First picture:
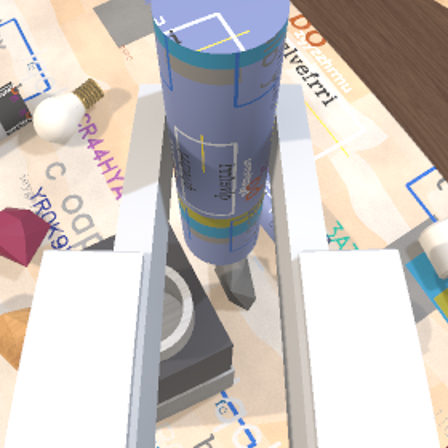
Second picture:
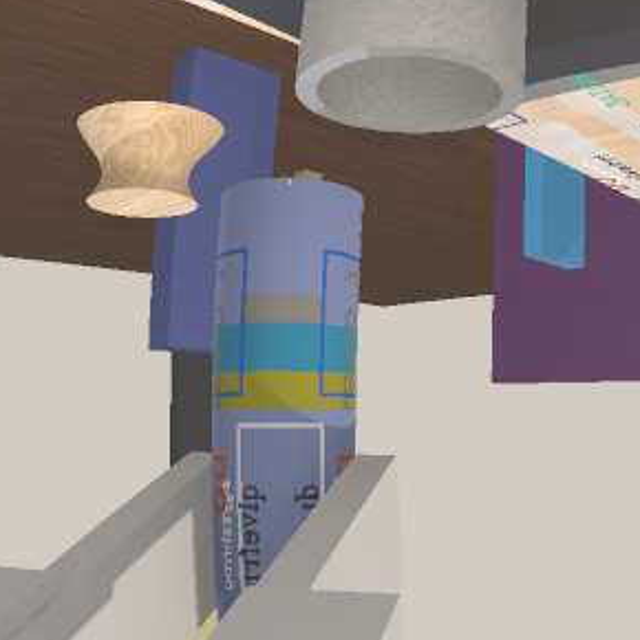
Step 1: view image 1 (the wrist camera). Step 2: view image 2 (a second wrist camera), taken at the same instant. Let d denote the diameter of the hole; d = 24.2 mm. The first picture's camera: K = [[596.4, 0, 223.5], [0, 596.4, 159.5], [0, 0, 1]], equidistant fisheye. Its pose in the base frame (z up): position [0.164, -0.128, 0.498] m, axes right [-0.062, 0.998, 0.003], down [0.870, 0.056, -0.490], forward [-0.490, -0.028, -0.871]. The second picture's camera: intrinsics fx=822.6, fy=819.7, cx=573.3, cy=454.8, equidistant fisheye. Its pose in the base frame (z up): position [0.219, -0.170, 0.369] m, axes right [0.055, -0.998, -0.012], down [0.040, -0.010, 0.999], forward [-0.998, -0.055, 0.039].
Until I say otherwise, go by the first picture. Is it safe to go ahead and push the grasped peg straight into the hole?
Not yet. Move the grasped peg 27 mm left and 17 mm towards the camera. Then guide it straight in.
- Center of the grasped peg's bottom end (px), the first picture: [221, 229]
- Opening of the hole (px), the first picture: [143, 306]
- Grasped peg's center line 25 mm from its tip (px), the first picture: [220, 192]
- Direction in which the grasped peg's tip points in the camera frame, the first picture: [0.00, 0.49, 0.87]
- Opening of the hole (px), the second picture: [409, 94]
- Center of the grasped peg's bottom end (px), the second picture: [292, 197]
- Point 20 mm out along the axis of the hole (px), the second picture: [401, 241]
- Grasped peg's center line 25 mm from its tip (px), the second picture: [284, 353]
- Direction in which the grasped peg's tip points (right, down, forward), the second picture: [0.01, -1.00, -0.04]
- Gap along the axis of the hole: 7 mm
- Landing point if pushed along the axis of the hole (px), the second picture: [295, 156]
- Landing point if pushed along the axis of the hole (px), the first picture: [221, 238]
